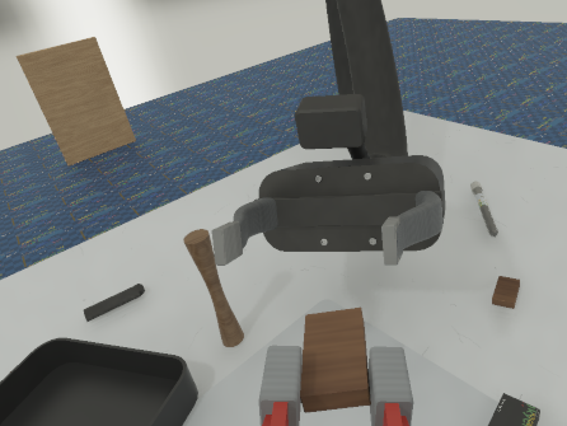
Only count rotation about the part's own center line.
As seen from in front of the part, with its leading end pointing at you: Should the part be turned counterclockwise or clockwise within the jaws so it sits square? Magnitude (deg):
10 degrees counterclockwise
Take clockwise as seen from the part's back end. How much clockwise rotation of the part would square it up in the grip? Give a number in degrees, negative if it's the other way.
10
